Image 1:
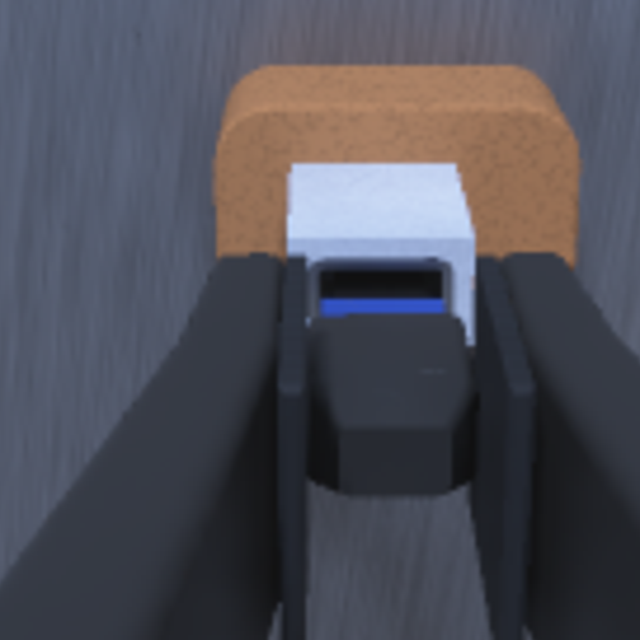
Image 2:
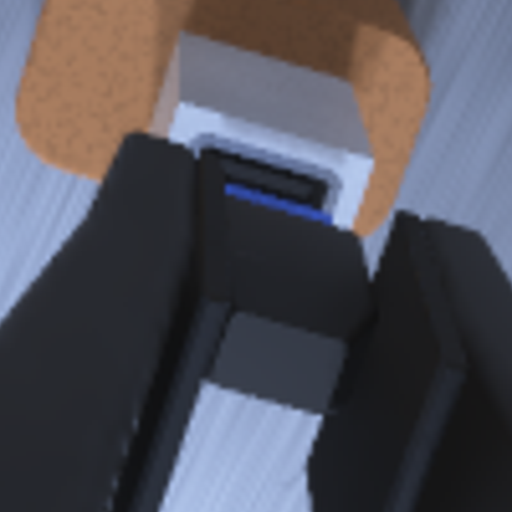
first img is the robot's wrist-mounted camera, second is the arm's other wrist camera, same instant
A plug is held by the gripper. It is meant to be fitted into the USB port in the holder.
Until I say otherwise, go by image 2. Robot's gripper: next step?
It's lined up and straight, so guide it straight in.
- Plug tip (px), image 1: (382, 318)
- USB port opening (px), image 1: (380, 293)
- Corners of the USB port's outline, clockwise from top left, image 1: (318, 268), (443, 268), (442, 316), (318, 317)
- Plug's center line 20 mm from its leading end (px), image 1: (389, 393)
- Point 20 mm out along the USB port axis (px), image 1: (387, 361)
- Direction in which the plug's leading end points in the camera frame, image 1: [0.01, -0.30, 0.95]
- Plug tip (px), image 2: (262, 218)
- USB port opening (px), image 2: (258, 188)
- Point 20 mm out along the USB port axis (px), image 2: (266, 257)
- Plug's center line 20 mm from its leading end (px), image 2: (270, 293)
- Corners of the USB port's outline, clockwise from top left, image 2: (202, 143), (331, 181), (314, 232), (185, 195)
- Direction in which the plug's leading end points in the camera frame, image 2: [0.01, -0.29, 0.96]
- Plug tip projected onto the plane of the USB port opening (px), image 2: (259, 190)
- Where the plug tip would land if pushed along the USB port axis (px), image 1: (379, 291)
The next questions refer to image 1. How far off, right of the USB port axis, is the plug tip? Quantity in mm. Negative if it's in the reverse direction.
-0.1
